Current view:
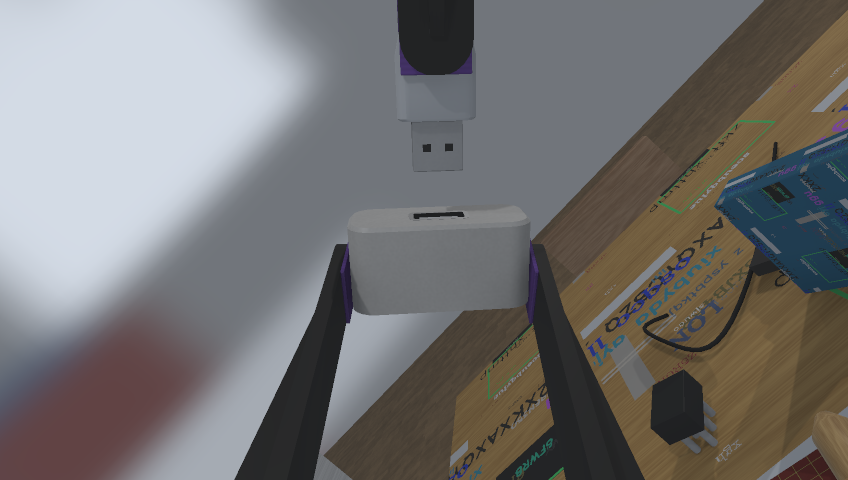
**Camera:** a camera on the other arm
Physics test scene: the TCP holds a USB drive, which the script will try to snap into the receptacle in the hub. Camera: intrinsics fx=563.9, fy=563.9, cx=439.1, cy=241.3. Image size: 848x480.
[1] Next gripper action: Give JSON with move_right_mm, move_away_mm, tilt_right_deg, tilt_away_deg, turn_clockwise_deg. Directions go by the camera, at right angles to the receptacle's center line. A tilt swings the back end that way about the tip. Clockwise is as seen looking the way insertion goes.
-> {"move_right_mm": 0.0, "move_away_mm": 0.0, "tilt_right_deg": 0, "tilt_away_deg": 0, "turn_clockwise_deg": 0}
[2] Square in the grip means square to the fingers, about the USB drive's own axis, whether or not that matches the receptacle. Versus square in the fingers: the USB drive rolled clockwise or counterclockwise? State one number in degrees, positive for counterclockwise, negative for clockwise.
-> 0
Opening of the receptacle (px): (438, 215)
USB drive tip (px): (437, 169)
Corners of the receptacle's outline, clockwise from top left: (413, 213), (462, 211), (465, 217), (413, 219)
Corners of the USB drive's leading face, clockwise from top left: (412, 168), (461, 167), (463, 170), (413, 172)
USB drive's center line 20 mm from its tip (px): (435, 84)
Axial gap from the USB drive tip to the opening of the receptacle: 11.5 mm
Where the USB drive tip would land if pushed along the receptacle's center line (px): (438, 215)
